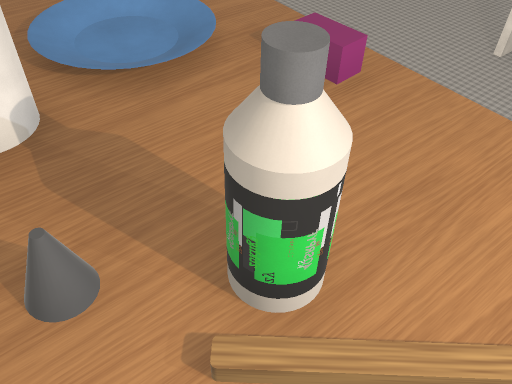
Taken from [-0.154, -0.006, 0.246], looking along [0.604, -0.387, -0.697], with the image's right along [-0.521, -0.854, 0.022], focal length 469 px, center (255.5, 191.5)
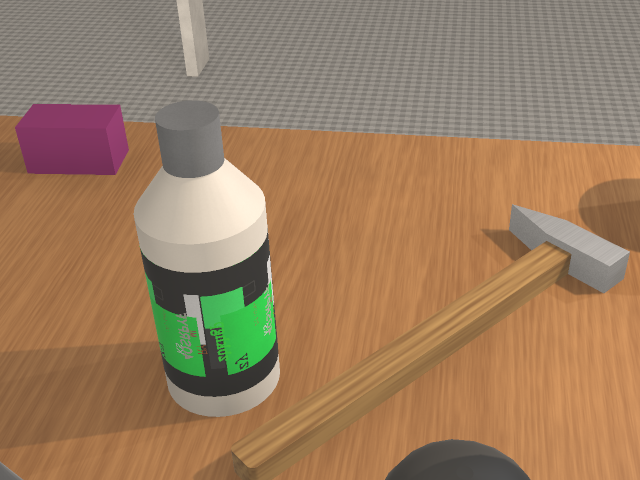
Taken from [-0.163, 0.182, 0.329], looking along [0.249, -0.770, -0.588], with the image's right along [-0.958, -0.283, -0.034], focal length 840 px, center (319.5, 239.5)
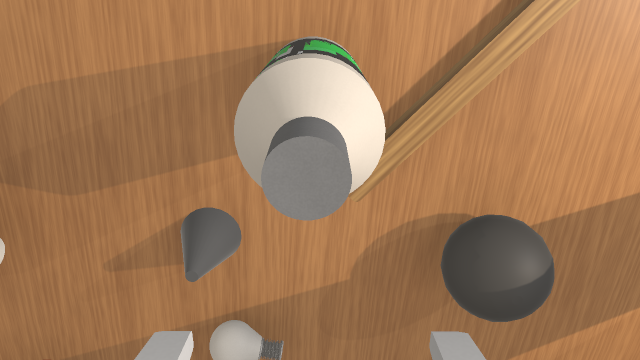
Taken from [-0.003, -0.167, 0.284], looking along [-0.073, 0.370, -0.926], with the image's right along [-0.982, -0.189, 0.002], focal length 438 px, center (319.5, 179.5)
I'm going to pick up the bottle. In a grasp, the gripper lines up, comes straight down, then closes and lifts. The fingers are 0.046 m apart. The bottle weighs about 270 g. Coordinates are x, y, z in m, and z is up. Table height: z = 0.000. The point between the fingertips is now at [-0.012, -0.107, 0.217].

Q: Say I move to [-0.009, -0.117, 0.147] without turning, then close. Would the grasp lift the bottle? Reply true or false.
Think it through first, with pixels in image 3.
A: Open fingertips: [241, 164] and [380, 164]
Their height above the table: 0.147 m
Way in: clear.
The fingers overlap it by 0.012 m from their tips.
Width at the pads: 0.027 m
Once gripped, the pads press on it head-on.
Weight: about 270 g
Center of mass: [311, 110], 0.003 m horizontally from the middle of where it's gripped
The pads can hold that.
Answer: true
